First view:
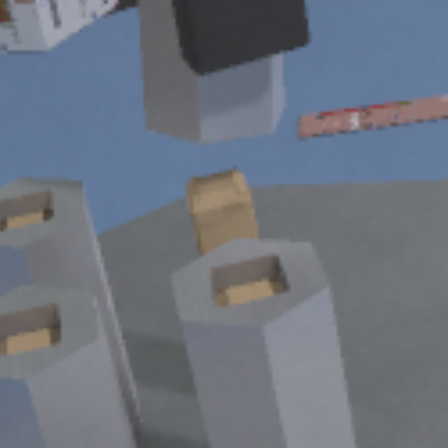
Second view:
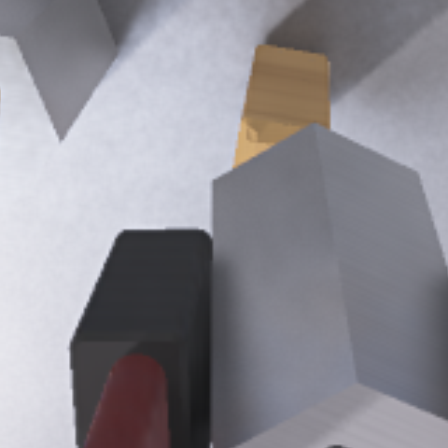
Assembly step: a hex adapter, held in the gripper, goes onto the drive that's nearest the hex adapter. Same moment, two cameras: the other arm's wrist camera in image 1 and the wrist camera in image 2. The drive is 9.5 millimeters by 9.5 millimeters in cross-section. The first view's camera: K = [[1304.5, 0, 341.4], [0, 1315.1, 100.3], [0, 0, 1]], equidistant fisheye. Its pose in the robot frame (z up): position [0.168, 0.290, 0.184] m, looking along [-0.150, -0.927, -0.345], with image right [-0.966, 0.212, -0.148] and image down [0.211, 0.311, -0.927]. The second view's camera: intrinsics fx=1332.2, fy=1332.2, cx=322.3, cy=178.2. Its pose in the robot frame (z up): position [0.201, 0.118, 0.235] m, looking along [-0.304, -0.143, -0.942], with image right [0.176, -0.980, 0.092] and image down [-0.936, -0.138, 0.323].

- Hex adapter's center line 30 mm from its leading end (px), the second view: (342, 415)
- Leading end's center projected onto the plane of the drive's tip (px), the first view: (225, 167)
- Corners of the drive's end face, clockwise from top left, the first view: (188, 176), (236, 165), (243, 188), (194, 199)
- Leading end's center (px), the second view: (315, 227)
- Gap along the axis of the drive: 8.4 mm
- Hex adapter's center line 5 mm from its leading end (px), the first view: (214, 88)
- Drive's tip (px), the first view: (215, 182)
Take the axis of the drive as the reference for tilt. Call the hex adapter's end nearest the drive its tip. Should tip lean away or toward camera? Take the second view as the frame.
away
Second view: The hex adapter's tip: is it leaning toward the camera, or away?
toward
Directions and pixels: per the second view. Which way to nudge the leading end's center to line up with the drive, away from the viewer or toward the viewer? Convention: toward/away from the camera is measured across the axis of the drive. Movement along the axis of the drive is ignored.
Toward
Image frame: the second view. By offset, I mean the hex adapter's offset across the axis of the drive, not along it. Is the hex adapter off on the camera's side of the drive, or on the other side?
the other side
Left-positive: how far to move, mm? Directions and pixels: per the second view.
3.9 mm
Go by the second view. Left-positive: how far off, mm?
-3.9 mm
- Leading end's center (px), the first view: (216, 119)
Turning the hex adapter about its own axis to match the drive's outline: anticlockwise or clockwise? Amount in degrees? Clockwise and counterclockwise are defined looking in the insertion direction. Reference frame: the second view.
Anticlockwise, 18.8 degrees
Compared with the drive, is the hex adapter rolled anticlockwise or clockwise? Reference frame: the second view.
Clockwise
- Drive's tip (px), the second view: (278, 173)
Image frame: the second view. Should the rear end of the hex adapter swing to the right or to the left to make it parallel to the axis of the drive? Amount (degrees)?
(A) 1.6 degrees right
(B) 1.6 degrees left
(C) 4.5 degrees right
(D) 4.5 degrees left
D
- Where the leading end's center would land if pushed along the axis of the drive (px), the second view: (315, 199)
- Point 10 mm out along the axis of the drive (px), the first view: (204, 124)
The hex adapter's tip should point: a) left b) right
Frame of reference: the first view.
b
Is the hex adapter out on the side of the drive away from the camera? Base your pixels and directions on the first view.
Yes
